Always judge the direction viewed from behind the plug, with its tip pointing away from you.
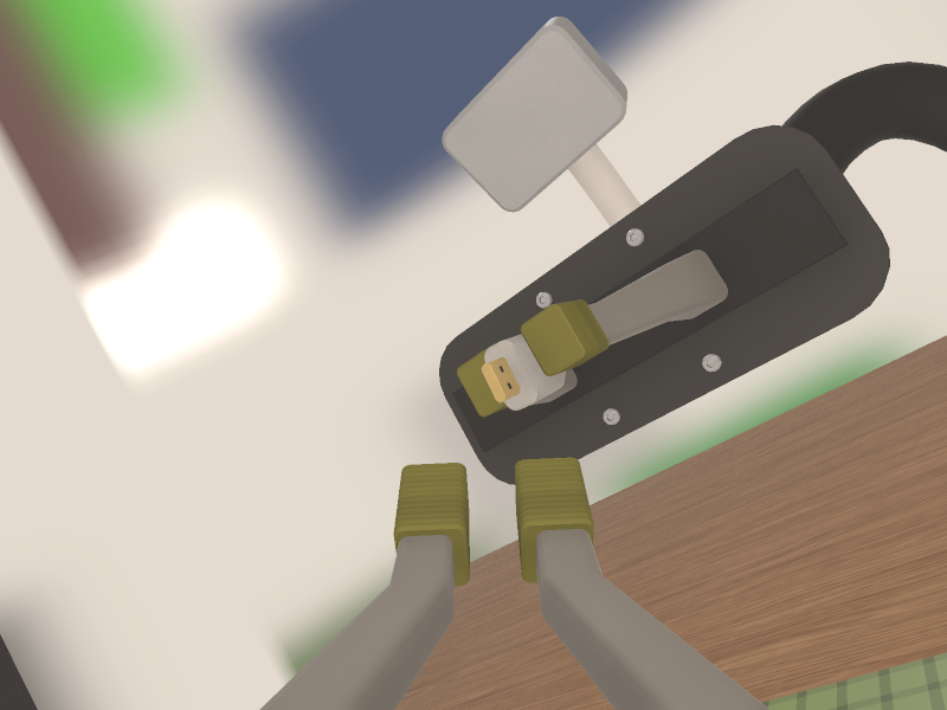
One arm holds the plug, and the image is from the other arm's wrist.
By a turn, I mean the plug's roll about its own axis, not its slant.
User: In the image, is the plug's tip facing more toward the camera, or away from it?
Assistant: toward
